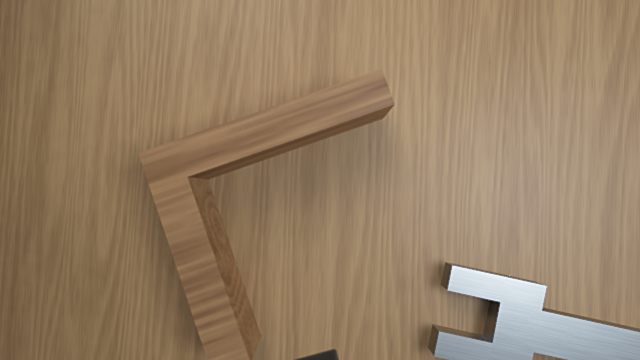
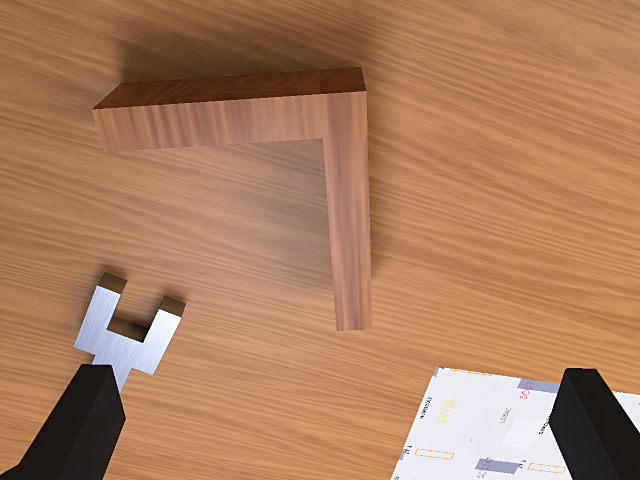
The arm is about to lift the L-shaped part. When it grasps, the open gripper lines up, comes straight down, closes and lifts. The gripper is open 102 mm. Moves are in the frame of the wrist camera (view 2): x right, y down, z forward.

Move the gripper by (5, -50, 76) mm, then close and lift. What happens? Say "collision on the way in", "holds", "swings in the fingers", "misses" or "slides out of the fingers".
holds

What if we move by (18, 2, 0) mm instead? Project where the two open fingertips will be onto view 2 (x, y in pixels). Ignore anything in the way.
(194, 401) and (631, 404)

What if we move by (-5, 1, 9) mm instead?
(113, 386) and (521, 390)
